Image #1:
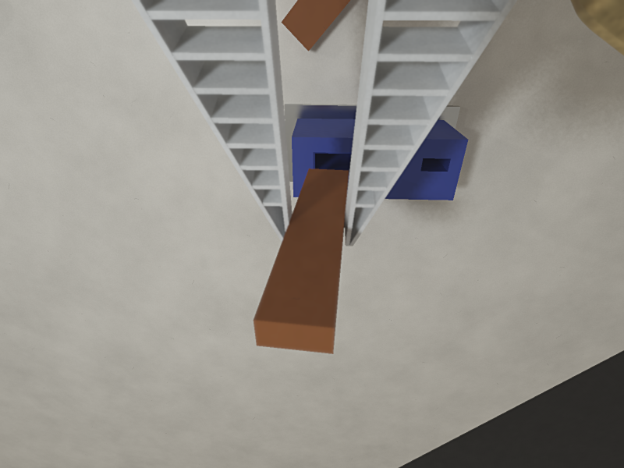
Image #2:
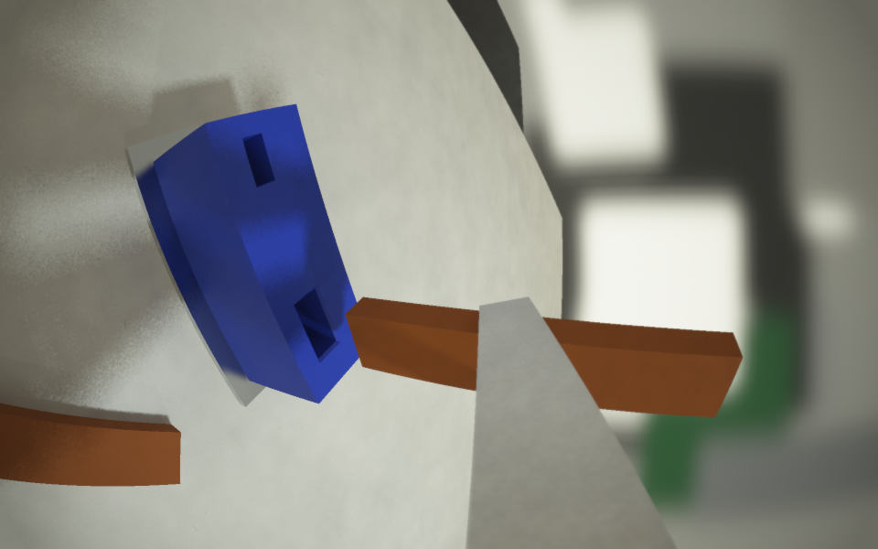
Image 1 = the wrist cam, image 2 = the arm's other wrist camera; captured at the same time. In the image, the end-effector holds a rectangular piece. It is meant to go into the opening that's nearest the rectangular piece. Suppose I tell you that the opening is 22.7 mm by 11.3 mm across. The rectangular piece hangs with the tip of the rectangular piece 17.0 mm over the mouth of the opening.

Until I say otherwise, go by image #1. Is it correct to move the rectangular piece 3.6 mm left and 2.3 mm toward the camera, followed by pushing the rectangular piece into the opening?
Not yet. That move goes the wrong way. Tilt the rectangular piece's back end 5 deg right, pivoting on its leading end. Move the rectangular piece 3.6 mm right and 2.3 mm toward the camera. Then push it straight in.
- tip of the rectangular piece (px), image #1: (328, 178)
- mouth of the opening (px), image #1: (334, 163)
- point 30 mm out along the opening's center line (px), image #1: (335, 183)
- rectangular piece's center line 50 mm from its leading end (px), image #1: (318, 224)
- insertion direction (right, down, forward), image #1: [0.04, -0.53, 0.85]
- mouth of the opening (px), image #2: (318, 324)
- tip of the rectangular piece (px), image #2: (362, 332)
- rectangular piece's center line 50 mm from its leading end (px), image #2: (512, 356)
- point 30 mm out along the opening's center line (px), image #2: (388, 331)
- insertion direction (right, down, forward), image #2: [-0.90, 0.01, 0.44]
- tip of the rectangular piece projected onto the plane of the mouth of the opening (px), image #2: (325, 328)
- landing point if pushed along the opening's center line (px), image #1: (328, 167)
